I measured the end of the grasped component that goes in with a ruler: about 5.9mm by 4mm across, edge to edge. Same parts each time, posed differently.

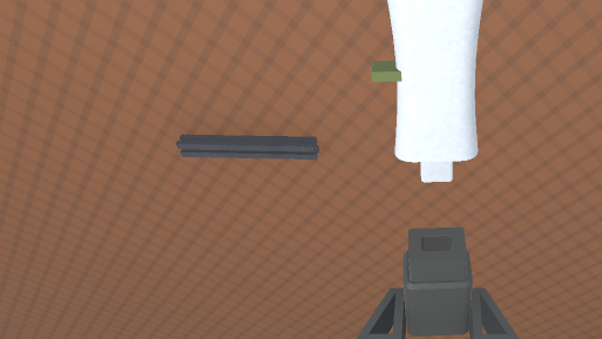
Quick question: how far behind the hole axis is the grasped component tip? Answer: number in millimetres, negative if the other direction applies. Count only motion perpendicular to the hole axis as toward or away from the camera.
0
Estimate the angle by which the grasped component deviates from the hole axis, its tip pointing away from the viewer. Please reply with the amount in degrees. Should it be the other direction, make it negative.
0.0
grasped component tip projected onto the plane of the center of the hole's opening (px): [437, 243]

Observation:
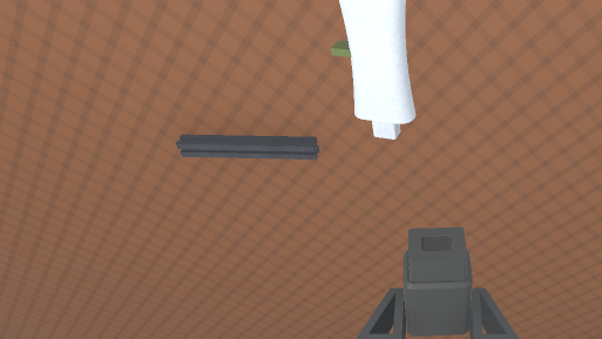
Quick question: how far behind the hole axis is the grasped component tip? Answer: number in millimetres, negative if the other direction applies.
33
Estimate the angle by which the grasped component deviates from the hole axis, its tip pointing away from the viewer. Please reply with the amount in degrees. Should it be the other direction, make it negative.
1.8
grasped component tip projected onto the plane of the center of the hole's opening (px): [389, 161]
